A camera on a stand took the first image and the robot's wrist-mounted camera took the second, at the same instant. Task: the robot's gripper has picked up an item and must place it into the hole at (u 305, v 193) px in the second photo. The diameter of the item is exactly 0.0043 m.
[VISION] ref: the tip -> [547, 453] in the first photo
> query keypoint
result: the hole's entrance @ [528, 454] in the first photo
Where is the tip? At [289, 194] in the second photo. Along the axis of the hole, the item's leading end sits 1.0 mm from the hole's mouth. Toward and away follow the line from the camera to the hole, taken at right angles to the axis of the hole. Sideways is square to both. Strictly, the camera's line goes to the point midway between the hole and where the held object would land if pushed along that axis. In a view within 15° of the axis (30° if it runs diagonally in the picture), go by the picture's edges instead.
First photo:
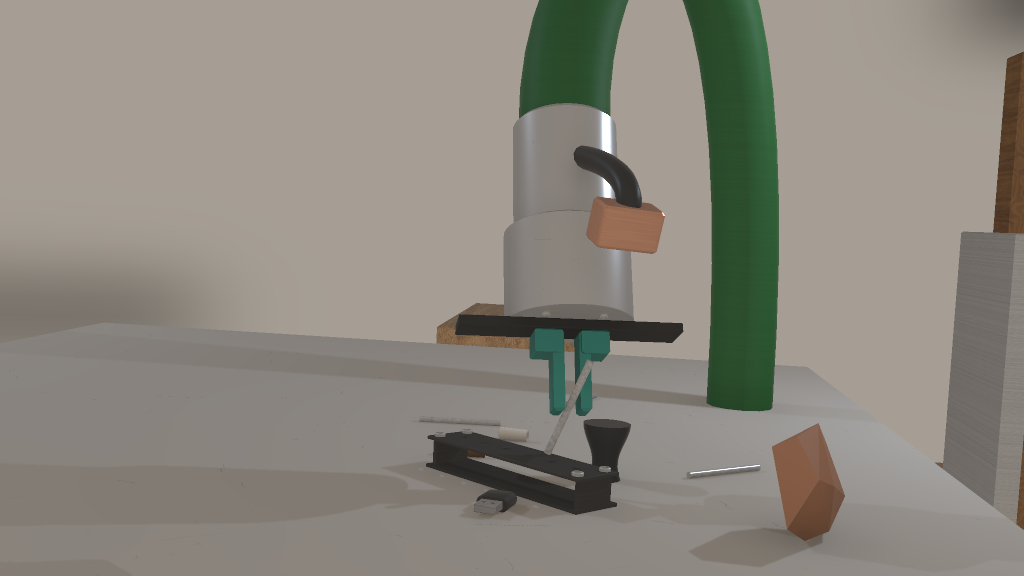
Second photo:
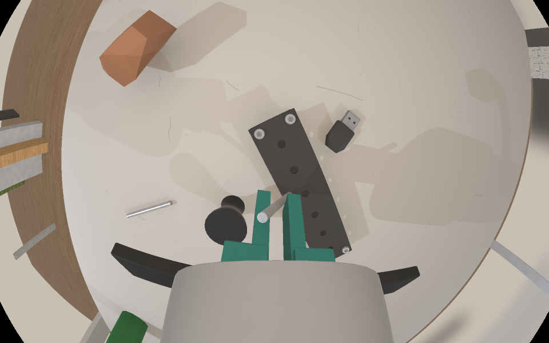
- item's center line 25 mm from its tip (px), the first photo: [564, 415]
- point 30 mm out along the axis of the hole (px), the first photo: [531, 403]
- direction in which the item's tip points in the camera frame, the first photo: [-0.40, 0.89, 0.20]
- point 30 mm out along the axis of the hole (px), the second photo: [316, 213]
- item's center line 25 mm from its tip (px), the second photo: [281, 201]
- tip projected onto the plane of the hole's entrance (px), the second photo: [289, 194]
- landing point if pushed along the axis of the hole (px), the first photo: [547, 454]
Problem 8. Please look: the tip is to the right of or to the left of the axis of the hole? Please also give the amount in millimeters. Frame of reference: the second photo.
left, 11 mm
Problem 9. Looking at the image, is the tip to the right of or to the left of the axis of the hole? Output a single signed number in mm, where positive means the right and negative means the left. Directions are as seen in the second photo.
-11
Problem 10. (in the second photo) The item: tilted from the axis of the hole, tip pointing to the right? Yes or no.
yes
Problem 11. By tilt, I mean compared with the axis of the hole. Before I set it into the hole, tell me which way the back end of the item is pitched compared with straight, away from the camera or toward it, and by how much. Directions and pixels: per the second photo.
Toward the camera by 20.0°
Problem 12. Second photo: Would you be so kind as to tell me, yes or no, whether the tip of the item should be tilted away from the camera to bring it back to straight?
No
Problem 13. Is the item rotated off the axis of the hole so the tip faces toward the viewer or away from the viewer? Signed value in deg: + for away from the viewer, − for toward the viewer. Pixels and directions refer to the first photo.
7.9
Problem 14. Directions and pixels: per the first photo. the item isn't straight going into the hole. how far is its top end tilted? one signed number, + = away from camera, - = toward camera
-7.9°
